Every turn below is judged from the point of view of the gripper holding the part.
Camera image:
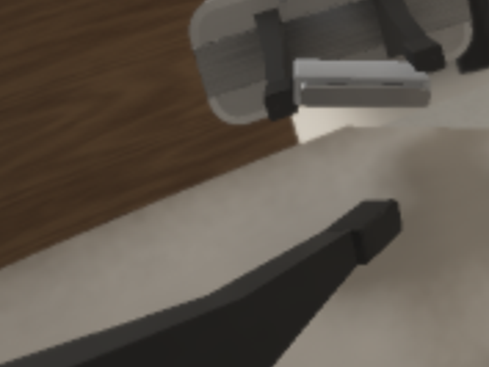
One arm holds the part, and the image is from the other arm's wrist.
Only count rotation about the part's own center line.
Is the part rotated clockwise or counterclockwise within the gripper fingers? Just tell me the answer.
counterclockwise
